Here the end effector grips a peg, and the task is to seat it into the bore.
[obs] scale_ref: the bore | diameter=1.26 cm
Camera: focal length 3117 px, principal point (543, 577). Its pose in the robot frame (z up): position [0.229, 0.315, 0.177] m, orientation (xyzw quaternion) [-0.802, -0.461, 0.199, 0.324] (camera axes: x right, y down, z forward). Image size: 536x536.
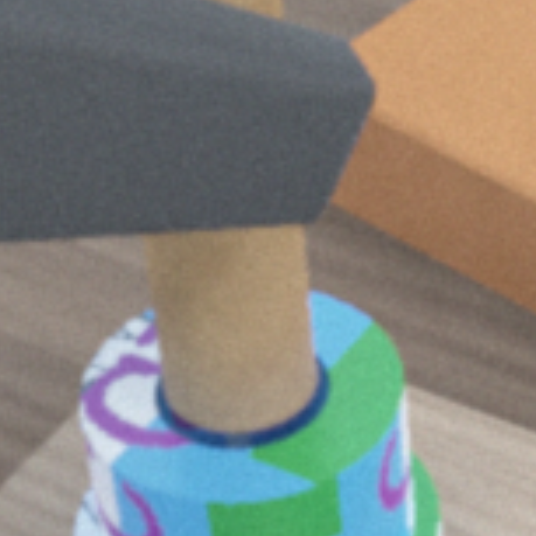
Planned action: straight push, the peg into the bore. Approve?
Yes. It's lined up and straight, so push it straight in.
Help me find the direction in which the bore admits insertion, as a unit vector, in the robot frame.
[0.00, 0.00, -1.00]
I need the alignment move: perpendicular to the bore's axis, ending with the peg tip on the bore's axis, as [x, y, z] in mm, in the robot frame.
[0.0, 0.0, 0.0]
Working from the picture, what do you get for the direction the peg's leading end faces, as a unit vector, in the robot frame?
[0.00, 0.00, -1.00]
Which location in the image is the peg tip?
(241, 387)
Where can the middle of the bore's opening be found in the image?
(242, 389)
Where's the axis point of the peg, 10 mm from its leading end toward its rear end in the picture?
(228, 278)
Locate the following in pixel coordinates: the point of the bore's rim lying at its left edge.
(153, 399)
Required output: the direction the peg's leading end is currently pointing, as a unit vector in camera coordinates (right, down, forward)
[0.02, 0.70, 0.71]
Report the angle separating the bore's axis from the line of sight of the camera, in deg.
48.5
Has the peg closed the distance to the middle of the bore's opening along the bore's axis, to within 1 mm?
yes
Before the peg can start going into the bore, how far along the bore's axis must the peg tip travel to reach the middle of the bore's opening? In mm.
0.2 mm
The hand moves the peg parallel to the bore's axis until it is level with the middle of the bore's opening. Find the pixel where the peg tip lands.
(241, 389)
